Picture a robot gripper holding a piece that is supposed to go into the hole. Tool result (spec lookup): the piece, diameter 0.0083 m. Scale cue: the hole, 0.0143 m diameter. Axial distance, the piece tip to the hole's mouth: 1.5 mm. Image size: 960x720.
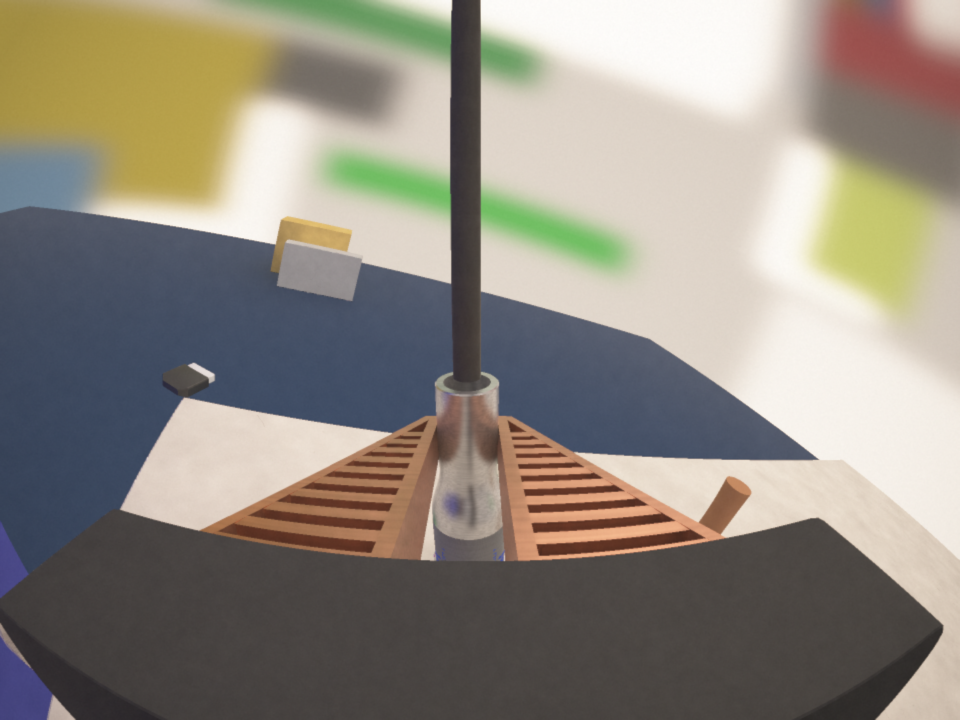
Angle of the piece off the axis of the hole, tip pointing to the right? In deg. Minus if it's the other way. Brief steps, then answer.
Tip at [466, 377]
50 mm back along its center line: [465, 204]
If it were straight, that would be at [465, 204]
The difference has a component of 0.0 px to the right
At about 3.7 px/mm, that's 0.0 / 3.7 = 0.0 mm
Its rear end leans asin(0.0 / 50) = 0° that way
Final answer: 0
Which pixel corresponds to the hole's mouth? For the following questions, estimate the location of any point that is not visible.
[467, 381]
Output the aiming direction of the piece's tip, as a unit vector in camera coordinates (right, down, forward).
[0.00, 0.94, 0.34]
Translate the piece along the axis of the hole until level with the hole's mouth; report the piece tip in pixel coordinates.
[467, 381]
